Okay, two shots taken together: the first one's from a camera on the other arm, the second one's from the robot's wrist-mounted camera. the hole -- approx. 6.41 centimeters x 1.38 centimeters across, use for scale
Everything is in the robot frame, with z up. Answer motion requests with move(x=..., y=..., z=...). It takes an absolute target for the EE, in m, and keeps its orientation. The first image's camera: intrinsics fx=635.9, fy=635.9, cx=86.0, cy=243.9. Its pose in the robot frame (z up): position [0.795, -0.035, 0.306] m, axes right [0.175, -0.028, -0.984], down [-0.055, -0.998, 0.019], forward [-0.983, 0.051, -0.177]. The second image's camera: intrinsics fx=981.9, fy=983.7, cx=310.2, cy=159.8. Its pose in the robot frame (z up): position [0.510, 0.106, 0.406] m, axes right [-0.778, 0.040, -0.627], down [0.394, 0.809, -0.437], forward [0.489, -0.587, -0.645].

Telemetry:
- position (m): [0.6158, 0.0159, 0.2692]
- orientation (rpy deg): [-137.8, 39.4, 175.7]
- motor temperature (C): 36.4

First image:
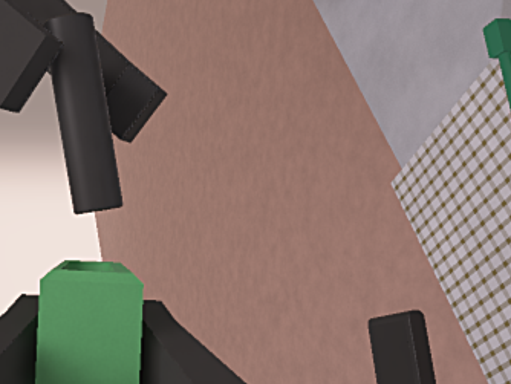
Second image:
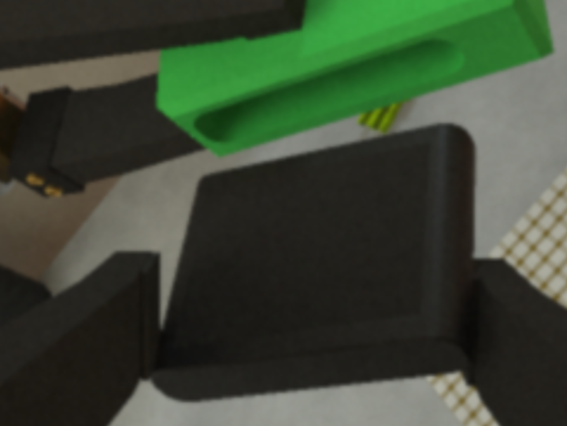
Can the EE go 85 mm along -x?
move(x=0.5308, y=0.0159, z=0.2692)
